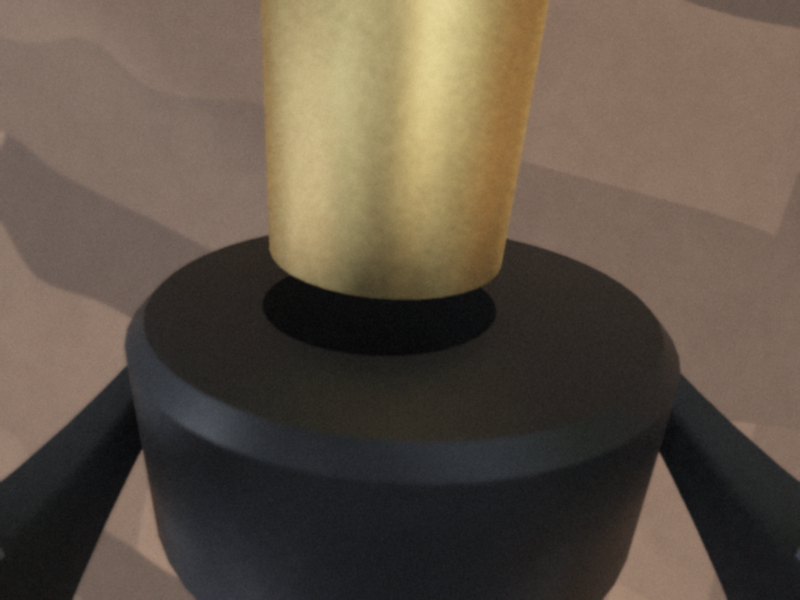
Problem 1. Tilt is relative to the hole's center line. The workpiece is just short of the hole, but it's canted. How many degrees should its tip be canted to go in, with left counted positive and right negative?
-2°
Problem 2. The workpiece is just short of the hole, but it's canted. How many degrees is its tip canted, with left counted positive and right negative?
+2°
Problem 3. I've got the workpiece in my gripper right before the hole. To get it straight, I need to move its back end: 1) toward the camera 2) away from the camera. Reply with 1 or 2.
2
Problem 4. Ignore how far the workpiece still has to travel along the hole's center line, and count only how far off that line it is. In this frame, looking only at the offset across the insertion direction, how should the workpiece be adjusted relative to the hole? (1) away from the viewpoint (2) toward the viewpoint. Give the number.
2
